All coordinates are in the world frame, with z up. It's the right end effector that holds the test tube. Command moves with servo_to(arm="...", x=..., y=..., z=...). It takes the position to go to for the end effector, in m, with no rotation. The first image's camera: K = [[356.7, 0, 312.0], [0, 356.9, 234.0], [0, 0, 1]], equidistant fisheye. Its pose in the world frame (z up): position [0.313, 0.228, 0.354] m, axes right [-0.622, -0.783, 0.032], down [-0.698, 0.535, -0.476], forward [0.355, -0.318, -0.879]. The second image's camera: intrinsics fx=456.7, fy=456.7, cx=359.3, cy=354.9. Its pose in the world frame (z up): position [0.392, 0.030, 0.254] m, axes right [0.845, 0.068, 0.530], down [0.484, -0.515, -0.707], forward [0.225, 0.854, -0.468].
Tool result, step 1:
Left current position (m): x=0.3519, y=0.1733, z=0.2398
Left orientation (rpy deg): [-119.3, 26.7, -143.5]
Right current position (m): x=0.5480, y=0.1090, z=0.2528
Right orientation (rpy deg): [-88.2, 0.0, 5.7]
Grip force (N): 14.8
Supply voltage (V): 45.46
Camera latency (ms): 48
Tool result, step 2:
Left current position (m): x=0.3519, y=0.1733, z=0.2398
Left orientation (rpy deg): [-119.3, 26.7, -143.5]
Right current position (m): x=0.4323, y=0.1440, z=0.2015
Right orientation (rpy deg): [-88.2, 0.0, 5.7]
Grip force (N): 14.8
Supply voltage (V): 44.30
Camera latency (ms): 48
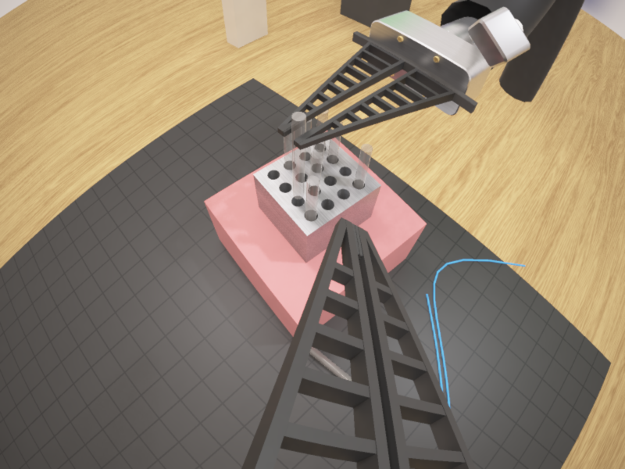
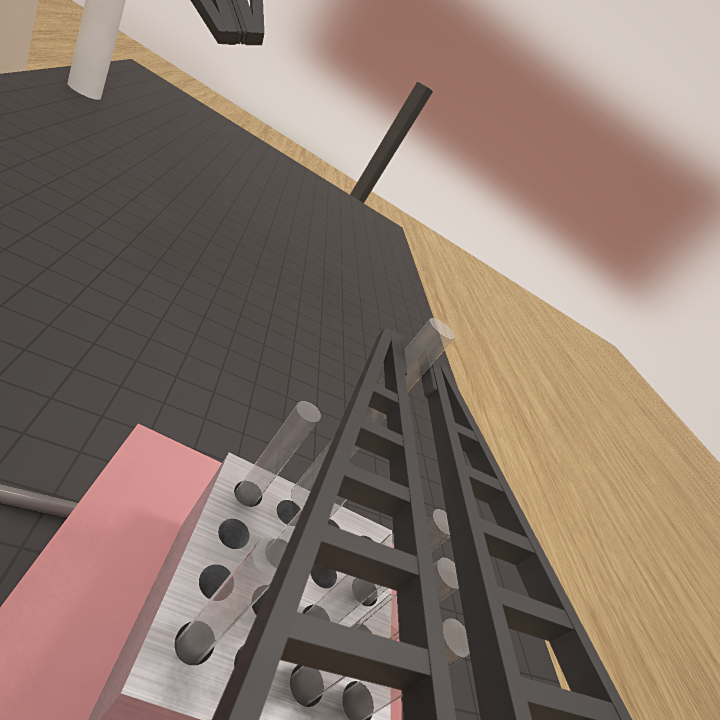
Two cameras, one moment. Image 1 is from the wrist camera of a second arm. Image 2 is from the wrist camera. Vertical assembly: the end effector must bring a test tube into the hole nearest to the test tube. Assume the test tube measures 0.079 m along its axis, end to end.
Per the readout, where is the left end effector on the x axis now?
0.3519 m
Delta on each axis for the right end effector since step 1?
x=-0.1157, y=0.0350, z=-0.0513
